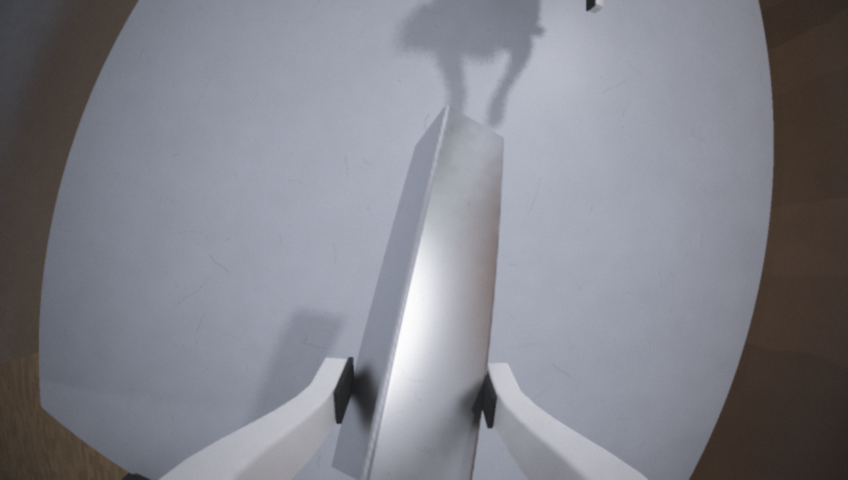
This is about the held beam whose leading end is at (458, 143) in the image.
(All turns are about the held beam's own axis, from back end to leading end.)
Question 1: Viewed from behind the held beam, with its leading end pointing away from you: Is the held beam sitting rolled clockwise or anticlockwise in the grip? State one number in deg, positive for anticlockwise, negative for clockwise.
-26.5

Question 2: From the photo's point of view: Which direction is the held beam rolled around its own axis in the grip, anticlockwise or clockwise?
Clockwise
